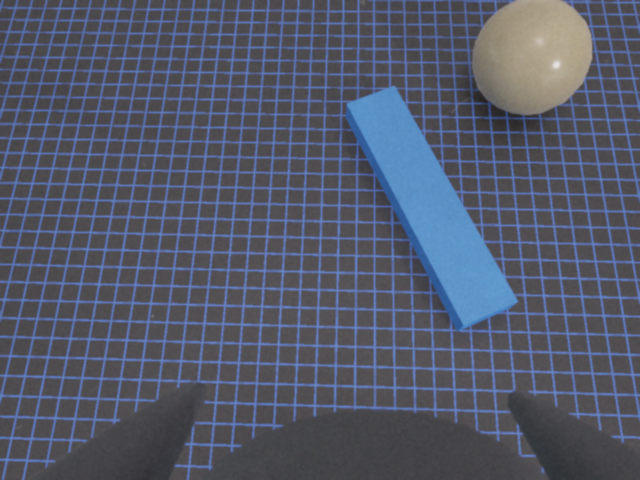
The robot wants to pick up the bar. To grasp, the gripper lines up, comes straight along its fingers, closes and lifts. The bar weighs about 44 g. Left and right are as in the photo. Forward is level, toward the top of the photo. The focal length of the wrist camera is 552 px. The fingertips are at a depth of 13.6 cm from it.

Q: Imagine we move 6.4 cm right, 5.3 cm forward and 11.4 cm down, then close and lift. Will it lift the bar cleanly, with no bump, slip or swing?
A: Yes.

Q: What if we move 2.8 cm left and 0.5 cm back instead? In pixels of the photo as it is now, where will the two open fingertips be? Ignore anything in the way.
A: [90, 415] and [393, 423]

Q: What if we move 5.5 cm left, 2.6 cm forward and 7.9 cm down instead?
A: [115, 344] and [299, 349]

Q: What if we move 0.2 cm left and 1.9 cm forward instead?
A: [202, 317] and [490, 324]

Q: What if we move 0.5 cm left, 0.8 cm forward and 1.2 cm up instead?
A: [176, 352] and [496, 361]

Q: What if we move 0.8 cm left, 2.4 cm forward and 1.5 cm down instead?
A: [195, 310] and [453, 317]

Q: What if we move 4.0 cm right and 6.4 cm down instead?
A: [357, 408] and [568, 414]
